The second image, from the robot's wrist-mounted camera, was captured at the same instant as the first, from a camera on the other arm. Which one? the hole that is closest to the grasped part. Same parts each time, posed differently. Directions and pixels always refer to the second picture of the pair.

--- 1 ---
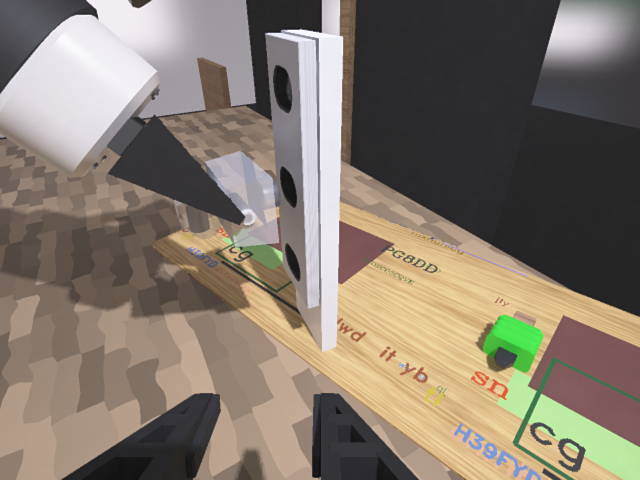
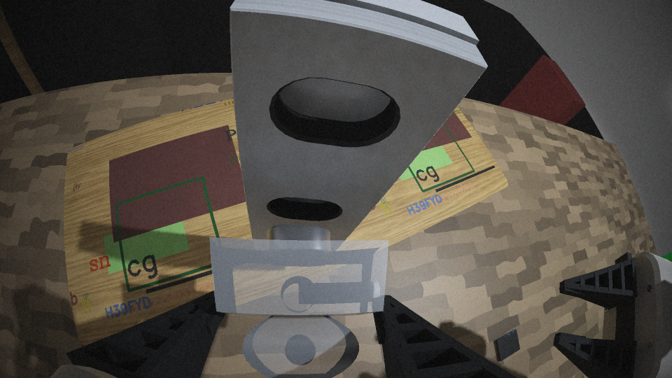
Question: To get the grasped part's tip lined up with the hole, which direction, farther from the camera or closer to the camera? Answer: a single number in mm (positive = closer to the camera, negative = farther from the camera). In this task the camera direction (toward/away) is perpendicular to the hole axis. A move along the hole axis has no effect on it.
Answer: 1.4
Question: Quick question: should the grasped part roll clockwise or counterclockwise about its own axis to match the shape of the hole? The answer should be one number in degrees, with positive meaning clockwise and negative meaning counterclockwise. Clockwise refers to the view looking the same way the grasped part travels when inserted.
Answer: 4
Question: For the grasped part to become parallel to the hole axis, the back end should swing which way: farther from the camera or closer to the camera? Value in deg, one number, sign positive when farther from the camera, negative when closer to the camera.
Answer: 0
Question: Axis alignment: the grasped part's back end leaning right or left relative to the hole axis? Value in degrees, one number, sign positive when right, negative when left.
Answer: 3
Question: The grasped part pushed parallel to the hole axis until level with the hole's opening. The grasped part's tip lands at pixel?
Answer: (299, 211)
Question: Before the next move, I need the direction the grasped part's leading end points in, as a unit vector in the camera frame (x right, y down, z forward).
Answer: [-0.05, -0.89, 0.46]

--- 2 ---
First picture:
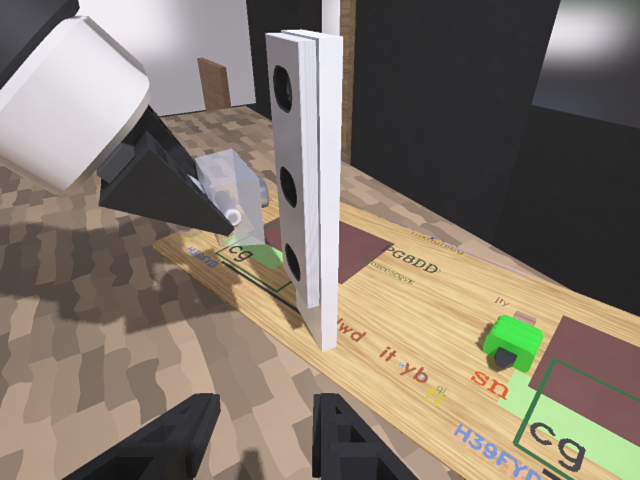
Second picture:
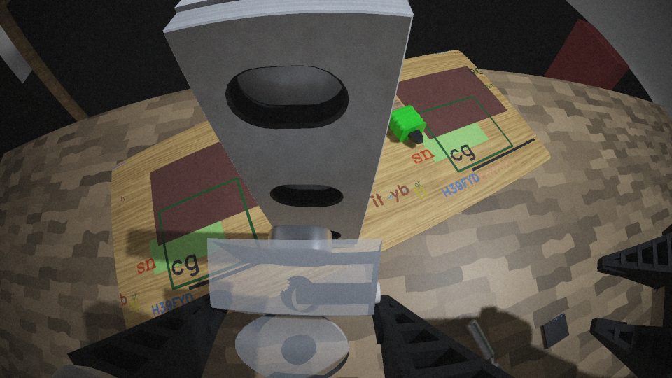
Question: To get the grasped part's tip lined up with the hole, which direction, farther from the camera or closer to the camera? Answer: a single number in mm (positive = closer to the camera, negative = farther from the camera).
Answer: 0.3
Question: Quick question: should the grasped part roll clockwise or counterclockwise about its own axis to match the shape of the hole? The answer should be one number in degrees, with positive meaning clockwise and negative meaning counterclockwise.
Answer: 3
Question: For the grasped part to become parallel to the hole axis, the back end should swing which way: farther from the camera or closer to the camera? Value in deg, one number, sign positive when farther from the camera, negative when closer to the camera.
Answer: 2
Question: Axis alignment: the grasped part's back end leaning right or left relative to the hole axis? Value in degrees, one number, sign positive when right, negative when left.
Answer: 0
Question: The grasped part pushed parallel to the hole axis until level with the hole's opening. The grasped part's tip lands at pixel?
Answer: (302, 196)
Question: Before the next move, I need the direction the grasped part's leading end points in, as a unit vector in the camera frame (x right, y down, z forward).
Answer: [0.00, -0.89, 0.46]

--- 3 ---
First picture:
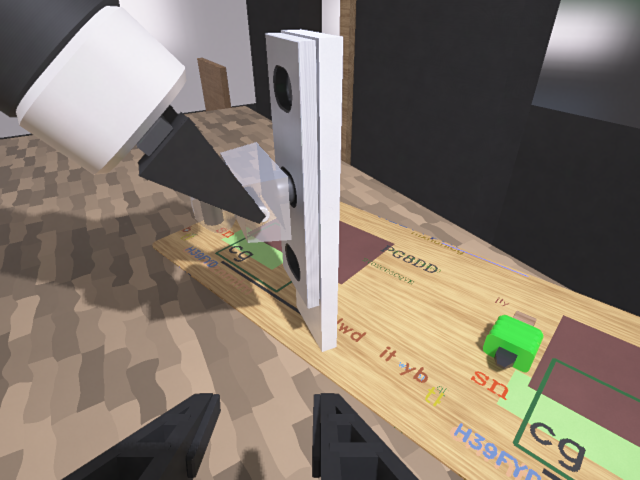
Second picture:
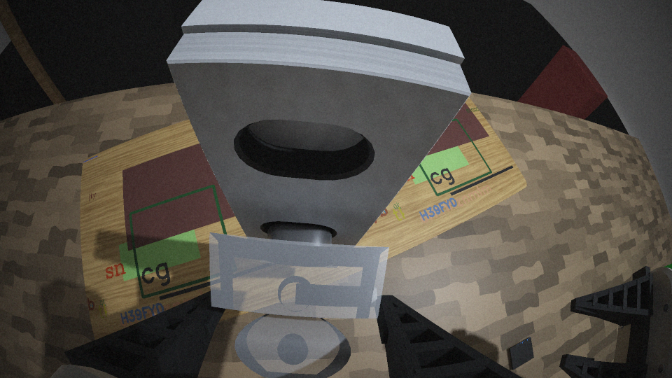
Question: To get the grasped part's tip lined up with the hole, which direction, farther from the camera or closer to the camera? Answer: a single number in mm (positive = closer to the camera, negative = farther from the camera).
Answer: -1.3
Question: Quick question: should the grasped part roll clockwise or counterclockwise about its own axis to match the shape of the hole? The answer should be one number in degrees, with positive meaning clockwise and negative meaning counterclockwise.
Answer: 0
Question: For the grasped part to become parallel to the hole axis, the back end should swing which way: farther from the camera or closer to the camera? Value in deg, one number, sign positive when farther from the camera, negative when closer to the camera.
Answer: 0
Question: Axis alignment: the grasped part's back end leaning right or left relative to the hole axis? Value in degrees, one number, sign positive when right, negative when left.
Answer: 0
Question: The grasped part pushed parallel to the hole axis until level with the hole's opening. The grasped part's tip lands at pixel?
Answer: (300, 230)
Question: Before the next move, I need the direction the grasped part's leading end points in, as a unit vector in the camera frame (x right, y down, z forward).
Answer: [0.03, -0.90, 0.44]

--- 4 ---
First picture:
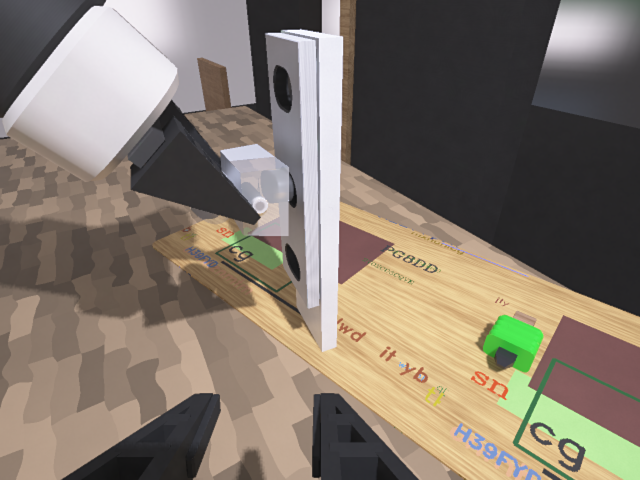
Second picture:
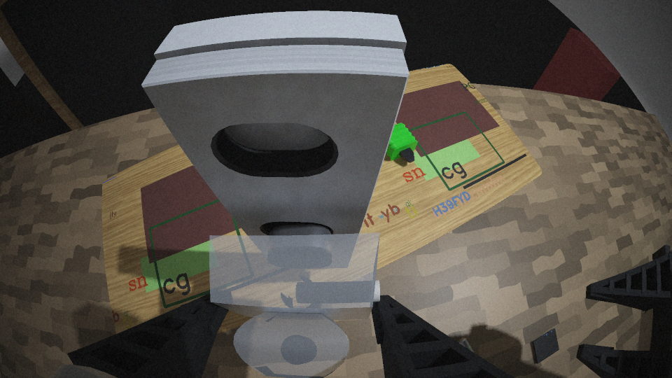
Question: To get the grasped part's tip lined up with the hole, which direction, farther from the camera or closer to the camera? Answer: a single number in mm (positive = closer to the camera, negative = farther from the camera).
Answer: -2.6
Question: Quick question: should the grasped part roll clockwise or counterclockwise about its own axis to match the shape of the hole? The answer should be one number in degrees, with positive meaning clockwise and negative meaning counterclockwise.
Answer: 6
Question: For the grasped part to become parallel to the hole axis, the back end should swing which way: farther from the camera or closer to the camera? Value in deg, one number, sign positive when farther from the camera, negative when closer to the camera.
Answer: 6
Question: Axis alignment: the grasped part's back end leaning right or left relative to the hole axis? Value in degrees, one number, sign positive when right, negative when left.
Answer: -1
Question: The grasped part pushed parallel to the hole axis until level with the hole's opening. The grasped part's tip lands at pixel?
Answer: (300, 229)
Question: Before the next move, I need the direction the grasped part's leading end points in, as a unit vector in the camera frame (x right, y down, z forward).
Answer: [0.00, -0.84, 0.55]
